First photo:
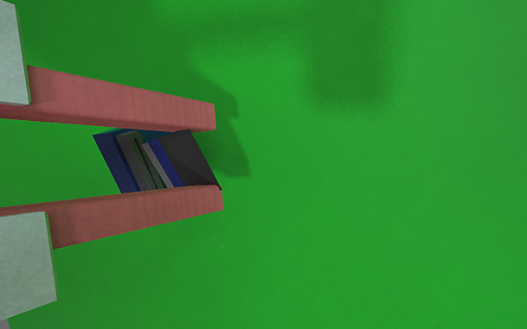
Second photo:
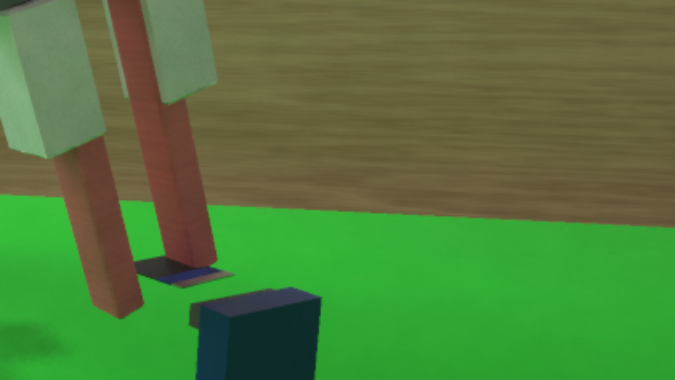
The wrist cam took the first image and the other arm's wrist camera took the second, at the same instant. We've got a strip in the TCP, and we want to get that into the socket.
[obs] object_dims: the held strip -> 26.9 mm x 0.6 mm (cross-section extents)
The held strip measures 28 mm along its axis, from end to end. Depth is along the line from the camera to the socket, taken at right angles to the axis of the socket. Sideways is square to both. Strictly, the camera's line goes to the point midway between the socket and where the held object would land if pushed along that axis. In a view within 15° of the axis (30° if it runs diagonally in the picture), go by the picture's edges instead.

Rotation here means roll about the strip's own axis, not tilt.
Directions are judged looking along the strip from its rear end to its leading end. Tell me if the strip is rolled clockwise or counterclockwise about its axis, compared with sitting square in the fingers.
counterclockwise
